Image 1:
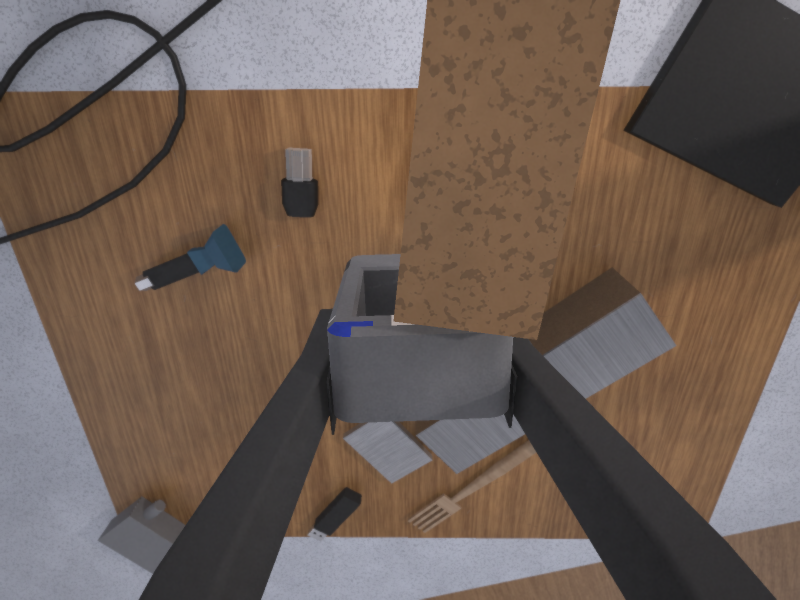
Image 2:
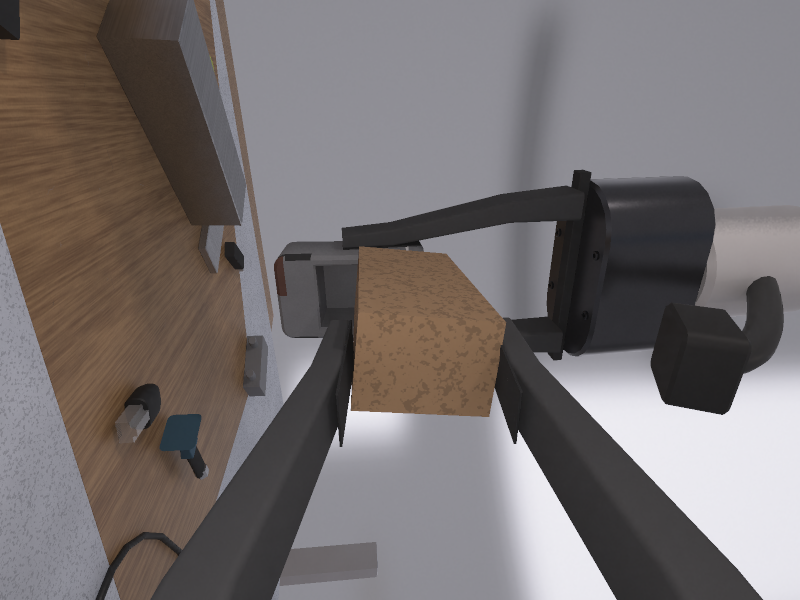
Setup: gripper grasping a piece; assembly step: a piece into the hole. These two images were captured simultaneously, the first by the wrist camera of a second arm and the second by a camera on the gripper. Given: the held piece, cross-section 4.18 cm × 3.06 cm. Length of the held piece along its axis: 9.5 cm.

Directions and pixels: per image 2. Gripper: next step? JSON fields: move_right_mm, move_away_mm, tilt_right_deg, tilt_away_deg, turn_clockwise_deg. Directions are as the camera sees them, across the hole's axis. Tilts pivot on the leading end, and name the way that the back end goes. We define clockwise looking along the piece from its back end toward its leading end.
{"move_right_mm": -17.7, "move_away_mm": 11.6, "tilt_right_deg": -4, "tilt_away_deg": 7, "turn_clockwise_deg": -7}
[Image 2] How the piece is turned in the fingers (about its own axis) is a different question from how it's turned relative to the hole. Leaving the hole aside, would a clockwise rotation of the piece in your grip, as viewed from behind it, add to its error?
Yes
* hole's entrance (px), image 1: (417, 285)
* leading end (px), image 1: (461, 294)
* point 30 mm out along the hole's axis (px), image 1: (416, 181)
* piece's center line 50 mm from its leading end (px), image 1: (497, 76)
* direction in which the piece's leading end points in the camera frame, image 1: [-0.10, 0.92, 0.39]
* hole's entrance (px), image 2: (362, 297)
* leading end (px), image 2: (399, 281)
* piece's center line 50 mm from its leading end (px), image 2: (410, 315)
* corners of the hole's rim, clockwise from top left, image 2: (315, 266), (407, 265), (407, 326), (320, 327)
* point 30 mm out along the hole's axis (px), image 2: (358, 325)
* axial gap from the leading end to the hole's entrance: 3.3 mm
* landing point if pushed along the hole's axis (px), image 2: (399, 278)
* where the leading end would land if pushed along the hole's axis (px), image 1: (460, 306)
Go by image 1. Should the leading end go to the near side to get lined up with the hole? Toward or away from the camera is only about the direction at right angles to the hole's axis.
no
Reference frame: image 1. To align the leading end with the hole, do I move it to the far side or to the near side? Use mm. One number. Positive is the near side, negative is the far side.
-17.4
